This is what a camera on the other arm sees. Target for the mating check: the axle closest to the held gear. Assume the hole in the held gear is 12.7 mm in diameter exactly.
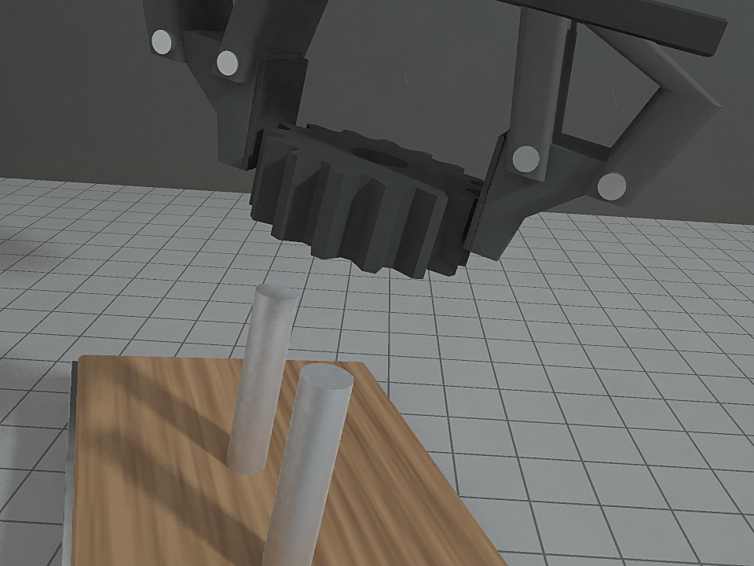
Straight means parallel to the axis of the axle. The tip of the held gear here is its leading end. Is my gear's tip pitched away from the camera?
Yes.

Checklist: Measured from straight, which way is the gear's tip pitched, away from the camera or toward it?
The tip is pitched 2° away from the camera.

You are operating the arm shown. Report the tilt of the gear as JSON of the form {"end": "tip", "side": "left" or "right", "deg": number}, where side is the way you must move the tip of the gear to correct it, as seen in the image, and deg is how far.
{"end": "tip", "side": "right", "deg": 3}

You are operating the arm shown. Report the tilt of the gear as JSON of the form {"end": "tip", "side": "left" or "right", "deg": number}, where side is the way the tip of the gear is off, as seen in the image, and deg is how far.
{"end": "tip", "side": "left", "deg": 3}

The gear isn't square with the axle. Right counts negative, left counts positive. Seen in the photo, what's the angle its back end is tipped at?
-3°
